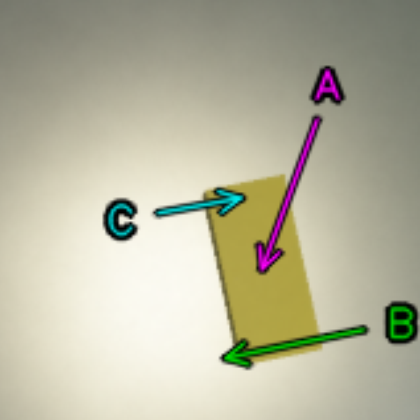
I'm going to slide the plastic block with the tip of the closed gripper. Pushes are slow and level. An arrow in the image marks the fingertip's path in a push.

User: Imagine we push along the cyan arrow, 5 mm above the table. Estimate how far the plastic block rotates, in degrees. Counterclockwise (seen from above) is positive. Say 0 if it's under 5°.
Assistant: -23
